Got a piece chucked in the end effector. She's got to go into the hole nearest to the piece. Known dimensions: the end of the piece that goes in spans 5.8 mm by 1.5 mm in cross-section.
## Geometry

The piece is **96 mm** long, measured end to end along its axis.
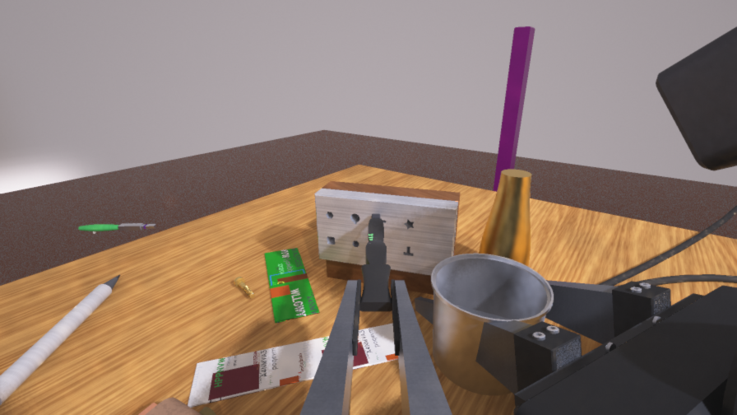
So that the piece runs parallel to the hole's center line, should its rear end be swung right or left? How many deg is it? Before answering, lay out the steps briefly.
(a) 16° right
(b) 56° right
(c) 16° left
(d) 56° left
Tip at [376, 214]
50 mm back along its center line: [376, 251]
If it were straight, that would be at [349, 250]
The difference has a component of 25.2 px right
At about 1.83 px/mm, that's 25.2 / 1.83 = 13.8 mm
Its rear end leans asin(13.8 / 50) = 16° that way, so its tip points left
Answer: c
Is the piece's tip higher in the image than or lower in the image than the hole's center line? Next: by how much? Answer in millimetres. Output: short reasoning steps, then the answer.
Tip at [376, 214], hole at [381, 221]
Gap along the axis ≈ 1.5 mm
Pushed straight in, it lands at [376, 213]
Its miss has a component of 6.8 px up in the image
Scale that way ≈ 1.39 px/mm
Offset = 6.8 / 1.39 = 4.9 mm
Answer: higher, 4.9 mm
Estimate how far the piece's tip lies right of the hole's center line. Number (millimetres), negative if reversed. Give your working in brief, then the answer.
Tip at [376, 214], hole at [381, 221]
Gap along the axis ≈ 1.5 mm
Pushed straight in, it lands at [376, 213]
Its miss has a component of 5.1 px left
Scale that way ≈ 1.47 px/mm
Offset = 5.1 / 1.47 = 3.5 mm
Answer: -3.5
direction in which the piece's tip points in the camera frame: [0.00, -0.36, 0.93]
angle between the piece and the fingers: 0°
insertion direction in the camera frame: [0.28, -0.36, 0.89]
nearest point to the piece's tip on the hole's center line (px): [381, 222]
